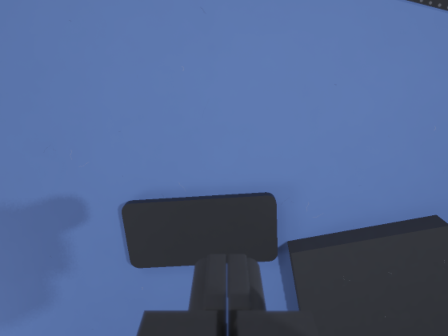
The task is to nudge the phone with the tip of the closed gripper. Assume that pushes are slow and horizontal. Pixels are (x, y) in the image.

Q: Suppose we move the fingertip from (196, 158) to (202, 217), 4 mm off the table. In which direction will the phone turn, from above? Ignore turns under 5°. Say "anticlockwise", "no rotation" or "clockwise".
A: no rotation

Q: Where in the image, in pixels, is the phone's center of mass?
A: (201, 231)

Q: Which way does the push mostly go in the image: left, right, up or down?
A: down
